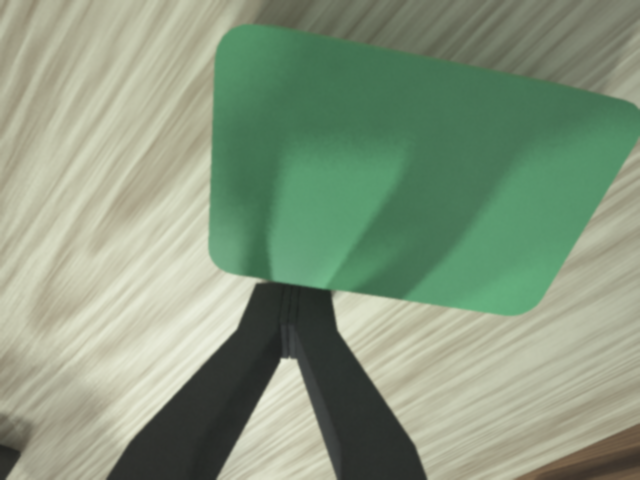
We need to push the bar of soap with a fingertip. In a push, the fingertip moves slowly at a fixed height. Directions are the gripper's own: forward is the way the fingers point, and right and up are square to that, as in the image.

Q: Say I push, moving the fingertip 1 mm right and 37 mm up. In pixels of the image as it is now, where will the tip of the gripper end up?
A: [291, 198]

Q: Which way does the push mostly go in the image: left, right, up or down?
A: up

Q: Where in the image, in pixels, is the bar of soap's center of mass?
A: [395, 178]

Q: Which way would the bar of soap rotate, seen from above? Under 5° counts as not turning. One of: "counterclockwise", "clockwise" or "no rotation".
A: clockwise
